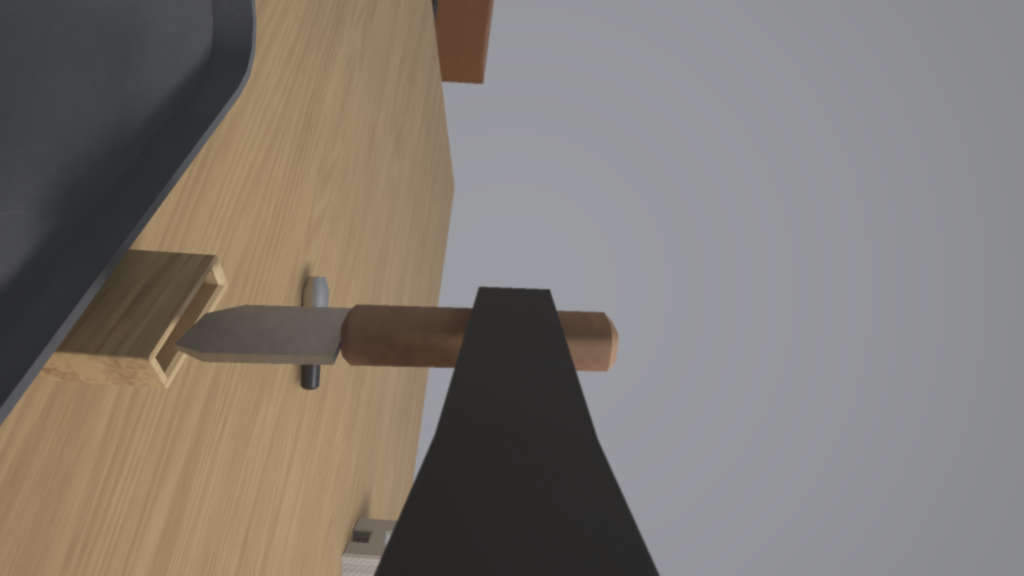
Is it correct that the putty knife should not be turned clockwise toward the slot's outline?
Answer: Yes
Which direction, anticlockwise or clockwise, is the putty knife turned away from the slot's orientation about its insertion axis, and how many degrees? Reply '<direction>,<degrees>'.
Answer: clockwise,22.2
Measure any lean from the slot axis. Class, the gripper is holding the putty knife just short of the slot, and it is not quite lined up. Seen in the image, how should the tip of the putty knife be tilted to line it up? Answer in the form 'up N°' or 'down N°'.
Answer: up 2.5°
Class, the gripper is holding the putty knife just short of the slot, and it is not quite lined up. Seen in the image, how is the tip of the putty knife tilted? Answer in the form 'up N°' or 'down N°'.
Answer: down 2.5°
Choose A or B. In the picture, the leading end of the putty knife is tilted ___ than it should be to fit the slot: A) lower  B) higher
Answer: A
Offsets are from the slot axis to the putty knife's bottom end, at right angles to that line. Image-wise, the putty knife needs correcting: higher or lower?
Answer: Higher
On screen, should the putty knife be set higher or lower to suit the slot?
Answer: higher
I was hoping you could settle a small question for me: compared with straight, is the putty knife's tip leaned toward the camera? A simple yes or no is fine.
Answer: Yes
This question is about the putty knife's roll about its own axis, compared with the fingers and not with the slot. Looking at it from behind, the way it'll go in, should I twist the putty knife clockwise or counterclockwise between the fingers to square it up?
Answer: counterclockwise
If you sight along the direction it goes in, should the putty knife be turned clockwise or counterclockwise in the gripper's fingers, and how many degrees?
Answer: Counterclockwise, 12.8 degrees
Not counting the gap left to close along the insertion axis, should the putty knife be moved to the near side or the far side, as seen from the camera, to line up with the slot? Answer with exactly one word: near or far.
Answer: far
